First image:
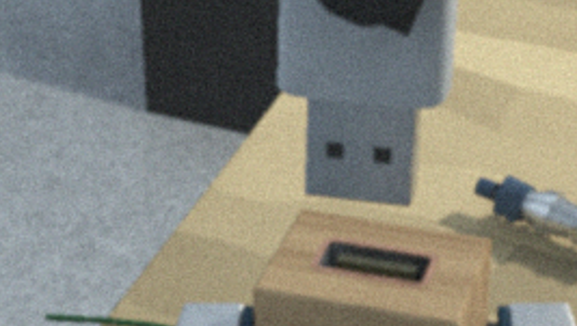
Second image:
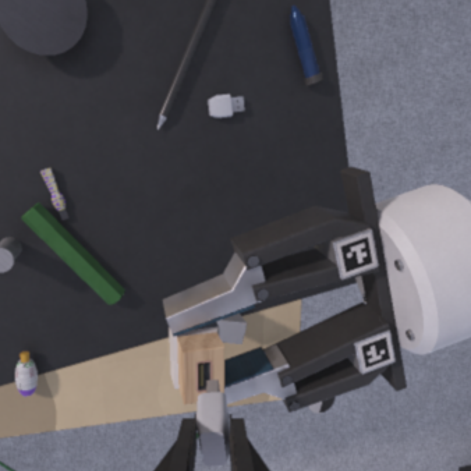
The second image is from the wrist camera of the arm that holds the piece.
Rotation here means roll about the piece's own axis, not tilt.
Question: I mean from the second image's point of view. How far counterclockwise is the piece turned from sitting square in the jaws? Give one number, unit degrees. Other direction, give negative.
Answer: 6
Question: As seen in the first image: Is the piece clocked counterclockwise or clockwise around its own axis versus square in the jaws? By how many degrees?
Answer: 6° counterclockwise
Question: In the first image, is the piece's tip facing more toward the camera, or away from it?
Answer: Away
